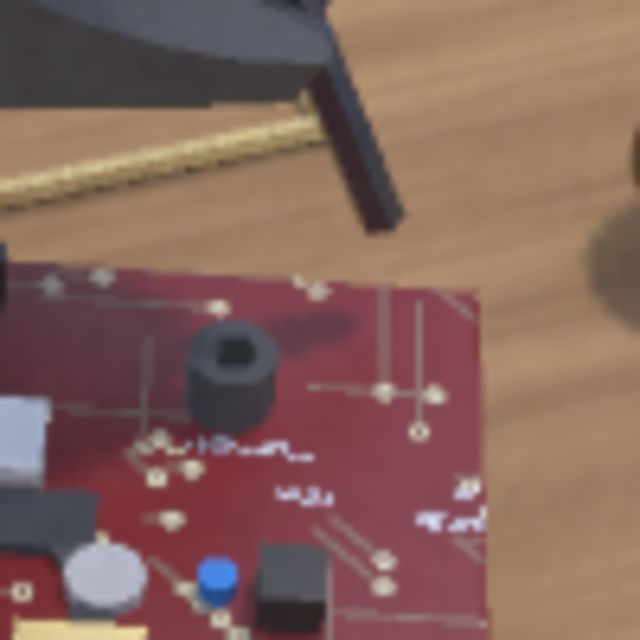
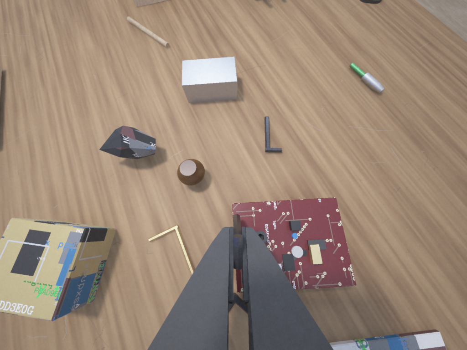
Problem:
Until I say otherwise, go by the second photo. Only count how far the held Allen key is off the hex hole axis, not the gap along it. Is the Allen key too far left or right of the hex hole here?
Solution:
left
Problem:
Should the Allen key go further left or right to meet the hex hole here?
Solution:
right
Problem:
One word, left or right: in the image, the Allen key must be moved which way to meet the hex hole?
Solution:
right
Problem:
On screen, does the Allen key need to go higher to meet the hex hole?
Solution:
No
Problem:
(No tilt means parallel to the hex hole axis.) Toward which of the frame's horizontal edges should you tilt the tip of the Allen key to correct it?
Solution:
Toward the bottom edge
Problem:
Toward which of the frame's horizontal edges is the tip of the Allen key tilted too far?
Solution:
Toward the top edge
